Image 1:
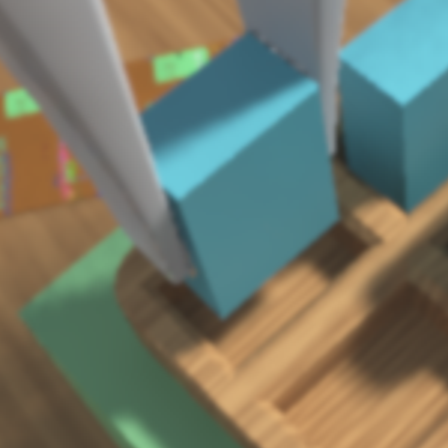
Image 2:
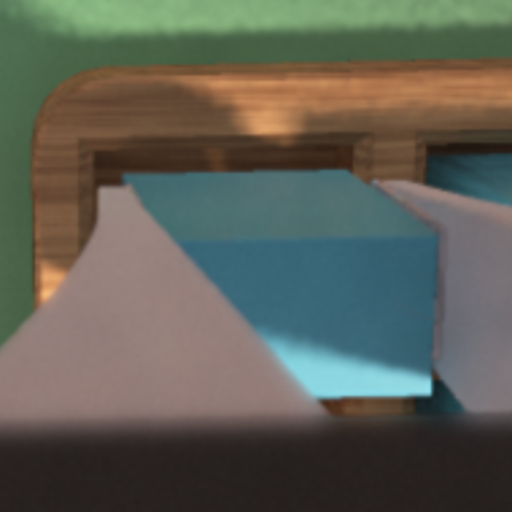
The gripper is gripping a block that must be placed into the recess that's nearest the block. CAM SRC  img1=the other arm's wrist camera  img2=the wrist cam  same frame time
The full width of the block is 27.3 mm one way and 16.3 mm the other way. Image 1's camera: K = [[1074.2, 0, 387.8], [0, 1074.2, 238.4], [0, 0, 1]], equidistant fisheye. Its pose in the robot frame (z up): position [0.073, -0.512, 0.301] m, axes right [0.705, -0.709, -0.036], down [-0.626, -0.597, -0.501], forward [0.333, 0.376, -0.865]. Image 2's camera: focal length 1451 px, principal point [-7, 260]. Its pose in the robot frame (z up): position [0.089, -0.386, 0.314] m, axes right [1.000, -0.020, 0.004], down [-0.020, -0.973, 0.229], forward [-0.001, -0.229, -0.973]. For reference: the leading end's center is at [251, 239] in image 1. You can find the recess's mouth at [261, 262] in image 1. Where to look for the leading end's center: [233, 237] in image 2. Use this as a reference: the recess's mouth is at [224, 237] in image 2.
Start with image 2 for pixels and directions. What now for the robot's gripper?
It's lined up and straight, so push it straight in.
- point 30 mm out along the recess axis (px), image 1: [235, 170]
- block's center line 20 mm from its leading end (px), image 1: [233, 177]
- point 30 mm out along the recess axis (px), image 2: [268, 296]
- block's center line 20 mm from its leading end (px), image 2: [262, 275]
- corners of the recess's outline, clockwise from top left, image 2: [93, 153], [358, 147], [351, 319], [94, 324]
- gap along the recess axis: 6.4 mm
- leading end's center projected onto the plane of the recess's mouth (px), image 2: [225, 226]
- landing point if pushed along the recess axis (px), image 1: [256, 257]
